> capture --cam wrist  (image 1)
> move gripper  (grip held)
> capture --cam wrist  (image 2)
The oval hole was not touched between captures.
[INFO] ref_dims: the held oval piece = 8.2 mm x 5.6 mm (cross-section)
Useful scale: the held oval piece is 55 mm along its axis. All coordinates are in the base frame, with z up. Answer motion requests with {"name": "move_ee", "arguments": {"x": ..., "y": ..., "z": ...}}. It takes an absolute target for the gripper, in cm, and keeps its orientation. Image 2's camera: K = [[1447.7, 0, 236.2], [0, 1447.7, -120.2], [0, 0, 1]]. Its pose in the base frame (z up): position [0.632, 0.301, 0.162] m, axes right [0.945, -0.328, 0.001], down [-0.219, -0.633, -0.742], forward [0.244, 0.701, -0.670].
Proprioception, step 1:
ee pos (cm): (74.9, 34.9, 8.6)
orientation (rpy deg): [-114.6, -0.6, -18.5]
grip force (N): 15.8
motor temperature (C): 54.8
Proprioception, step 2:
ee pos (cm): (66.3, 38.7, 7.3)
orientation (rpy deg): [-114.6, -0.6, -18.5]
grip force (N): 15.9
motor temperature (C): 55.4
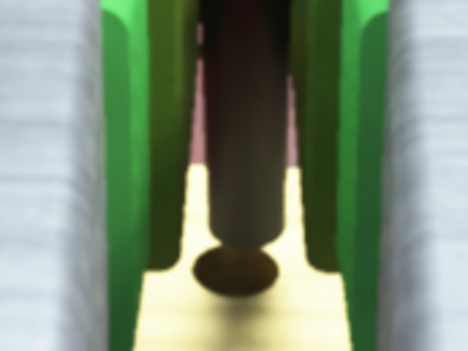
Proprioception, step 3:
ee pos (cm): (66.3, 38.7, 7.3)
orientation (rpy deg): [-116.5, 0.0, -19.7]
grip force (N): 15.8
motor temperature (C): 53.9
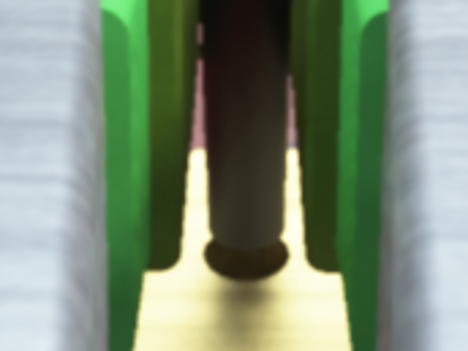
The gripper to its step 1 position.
{"name": "move_ee", "arguments": {"x": 74.9, "y": 34.9, "z": 8.6}}

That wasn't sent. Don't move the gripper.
{"name": "move_ee", "arguments": {"x": 66.3, "y": 38.7, "z": 7.3}}
